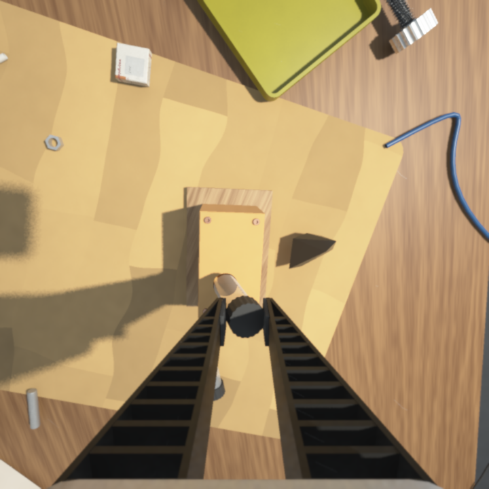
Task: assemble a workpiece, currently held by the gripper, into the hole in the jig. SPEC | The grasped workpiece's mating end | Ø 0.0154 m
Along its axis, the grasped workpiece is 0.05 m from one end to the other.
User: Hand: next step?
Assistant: Swing the workpiece's tail end 12 degrees left, pivoting on its leading end. Shift the workpiece 3.4 mm away from the camera. Then push it straight in.

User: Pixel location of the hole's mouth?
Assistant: (225, 284)

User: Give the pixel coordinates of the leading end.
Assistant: (225, 285)

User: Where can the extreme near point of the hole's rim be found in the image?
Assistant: (224, 273)

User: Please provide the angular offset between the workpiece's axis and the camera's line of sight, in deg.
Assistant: 25 degrees

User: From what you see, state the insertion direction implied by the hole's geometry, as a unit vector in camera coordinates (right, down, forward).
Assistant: [-0.08, -0.23, 0.97]

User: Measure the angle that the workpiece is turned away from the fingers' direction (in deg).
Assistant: 17 degrees

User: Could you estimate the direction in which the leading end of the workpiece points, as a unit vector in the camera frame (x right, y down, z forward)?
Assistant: [-0.29, -0.23, 0.93]

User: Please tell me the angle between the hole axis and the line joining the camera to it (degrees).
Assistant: 21 degrees

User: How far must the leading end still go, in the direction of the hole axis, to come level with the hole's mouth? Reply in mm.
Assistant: 9.7 mm

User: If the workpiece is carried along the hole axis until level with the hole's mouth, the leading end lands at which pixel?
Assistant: (224, 280)
